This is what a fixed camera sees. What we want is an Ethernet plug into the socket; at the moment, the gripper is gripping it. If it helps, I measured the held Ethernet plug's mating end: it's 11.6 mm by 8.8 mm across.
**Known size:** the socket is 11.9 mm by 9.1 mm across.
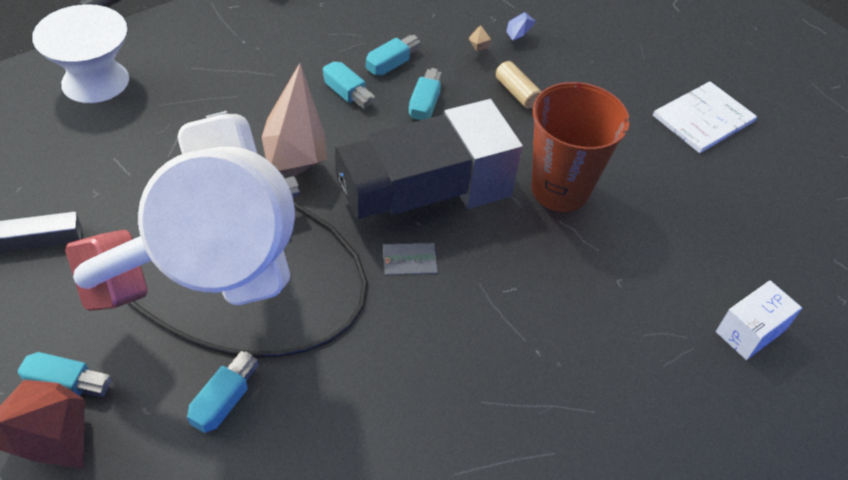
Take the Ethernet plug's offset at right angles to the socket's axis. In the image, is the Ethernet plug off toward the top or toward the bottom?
Top

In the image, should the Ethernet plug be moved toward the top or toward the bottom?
Bottom

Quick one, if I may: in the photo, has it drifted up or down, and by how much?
Up, 6.5 mm
